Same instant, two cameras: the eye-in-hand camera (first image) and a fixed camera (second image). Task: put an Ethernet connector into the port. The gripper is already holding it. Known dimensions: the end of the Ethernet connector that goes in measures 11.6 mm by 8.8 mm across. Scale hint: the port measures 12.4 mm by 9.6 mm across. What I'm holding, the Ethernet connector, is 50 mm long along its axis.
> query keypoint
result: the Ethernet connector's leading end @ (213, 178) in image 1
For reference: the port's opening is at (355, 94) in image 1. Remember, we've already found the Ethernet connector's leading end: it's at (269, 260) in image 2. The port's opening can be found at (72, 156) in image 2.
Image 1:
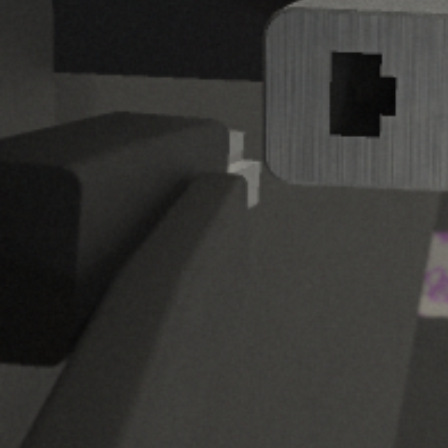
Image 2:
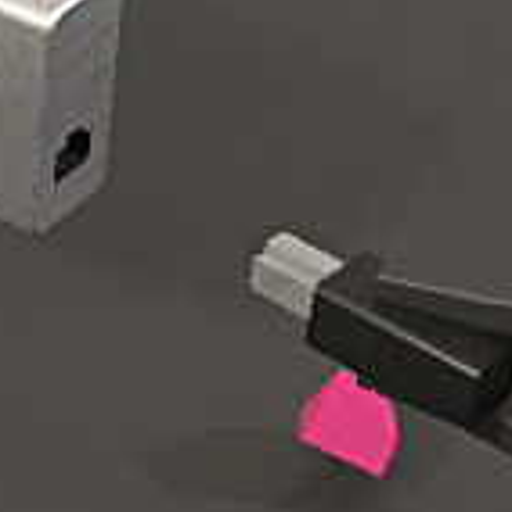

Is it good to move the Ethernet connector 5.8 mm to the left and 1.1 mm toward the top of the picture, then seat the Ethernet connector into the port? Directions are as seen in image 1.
Not yet. That move goes the wrong way. Swing the Ethernet connector's rear end 6 degrees toward the bottom of the picture, pivoting on its leading end. Shift the Ethernet connector 5.8 mm to the right and 1.1 mm toward the top of the picture. Then guide it straight in.
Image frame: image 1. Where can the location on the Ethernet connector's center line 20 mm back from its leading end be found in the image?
(143, 206)
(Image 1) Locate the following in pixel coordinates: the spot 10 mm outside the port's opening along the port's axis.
(337, 109)
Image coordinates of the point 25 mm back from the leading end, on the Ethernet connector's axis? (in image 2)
(380, 320)
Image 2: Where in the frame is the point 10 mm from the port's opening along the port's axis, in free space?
(116, 174)
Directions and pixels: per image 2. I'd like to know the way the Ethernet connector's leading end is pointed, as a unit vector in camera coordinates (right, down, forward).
[-0.78, -0.34, 0.53]
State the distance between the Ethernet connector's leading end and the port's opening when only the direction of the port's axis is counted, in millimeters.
43.8
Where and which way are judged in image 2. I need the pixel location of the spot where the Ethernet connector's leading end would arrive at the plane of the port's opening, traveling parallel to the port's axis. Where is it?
(74, 178)
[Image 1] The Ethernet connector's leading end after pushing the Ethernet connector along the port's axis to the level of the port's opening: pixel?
(316, 102)
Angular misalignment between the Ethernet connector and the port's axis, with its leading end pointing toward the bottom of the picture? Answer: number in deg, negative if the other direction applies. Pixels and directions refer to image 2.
-5
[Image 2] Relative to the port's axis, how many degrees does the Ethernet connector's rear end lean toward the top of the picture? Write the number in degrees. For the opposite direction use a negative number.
-5
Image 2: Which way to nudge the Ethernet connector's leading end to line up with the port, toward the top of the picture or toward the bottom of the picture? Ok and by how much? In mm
3.8 mm up
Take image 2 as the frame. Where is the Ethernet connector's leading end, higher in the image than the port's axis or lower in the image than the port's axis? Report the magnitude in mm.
3.8 mm lower
